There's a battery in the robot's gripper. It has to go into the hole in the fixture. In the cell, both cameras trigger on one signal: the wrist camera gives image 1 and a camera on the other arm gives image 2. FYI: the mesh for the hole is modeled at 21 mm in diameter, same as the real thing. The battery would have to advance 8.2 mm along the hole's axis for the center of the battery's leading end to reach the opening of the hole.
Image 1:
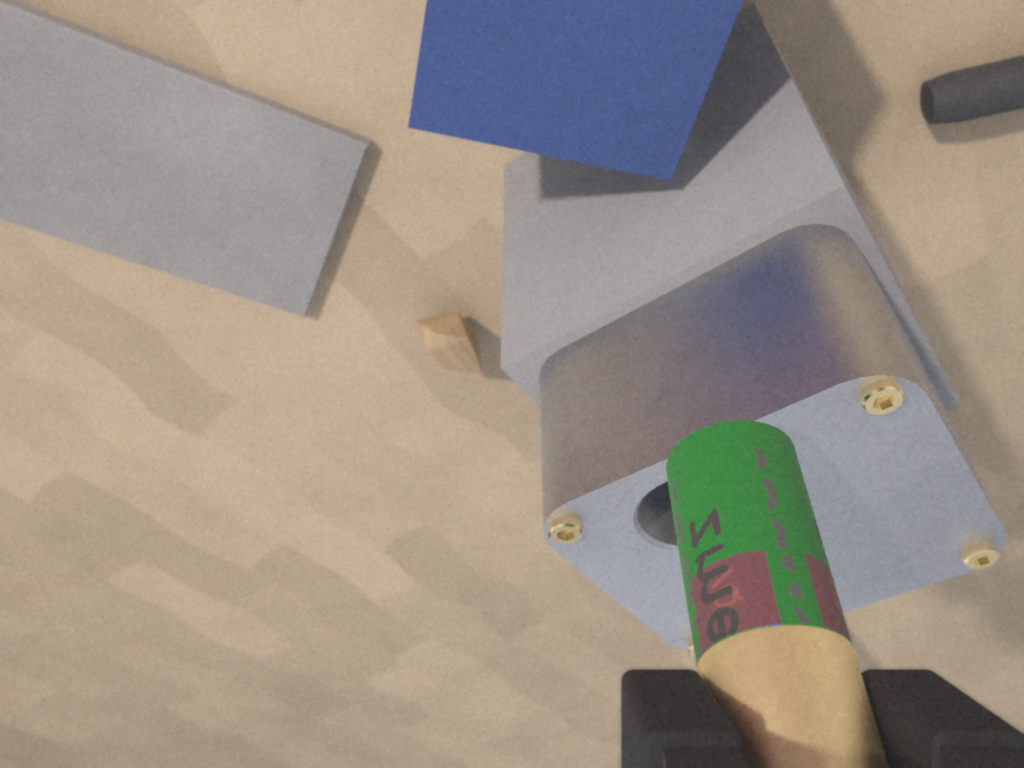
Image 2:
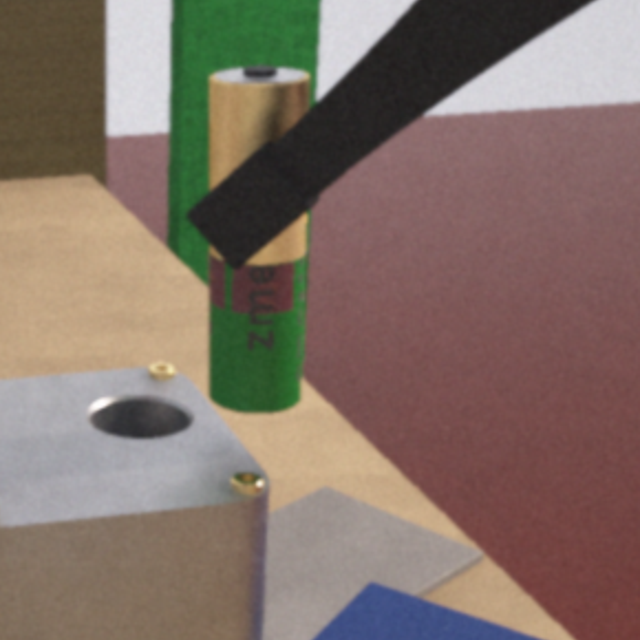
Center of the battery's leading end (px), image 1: (729, 460)
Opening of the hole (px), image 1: (699, 515)
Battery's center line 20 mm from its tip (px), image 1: (756, 583)
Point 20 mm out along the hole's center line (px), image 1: (719, 620)
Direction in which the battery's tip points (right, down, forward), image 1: [0.00, -0.72, 0.70]
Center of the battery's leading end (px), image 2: (254, 397)
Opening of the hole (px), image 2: (139, 416)
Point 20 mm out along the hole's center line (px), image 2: (140, 326)
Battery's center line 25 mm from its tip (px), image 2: (256, 278)
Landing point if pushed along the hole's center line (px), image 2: (253, 434)
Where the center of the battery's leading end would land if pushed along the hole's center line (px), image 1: (720, 418)
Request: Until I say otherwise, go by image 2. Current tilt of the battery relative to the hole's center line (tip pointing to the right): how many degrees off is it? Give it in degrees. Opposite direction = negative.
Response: 1.1
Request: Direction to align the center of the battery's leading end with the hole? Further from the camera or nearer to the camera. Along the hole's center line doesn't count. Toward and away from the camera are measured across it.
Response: Further
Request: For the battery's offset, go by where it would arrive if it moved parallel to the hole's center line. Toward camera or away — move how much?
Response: 6.8 mm away from the camera.
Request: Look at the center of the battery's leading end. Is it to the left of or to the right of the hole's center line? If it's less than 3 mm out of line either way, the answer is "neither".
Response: Right
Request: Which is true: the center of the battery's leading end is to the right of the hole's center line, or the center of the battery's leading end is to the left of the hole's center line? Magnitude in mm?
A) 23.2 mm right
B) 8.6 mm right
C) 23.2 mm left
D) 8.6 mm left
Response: A
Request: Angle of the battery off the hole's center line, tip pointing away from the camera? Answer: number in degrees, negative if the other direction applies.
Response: -0.2
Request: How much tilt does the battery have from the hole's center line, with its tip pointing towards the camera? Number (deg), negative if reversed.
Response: 0.2
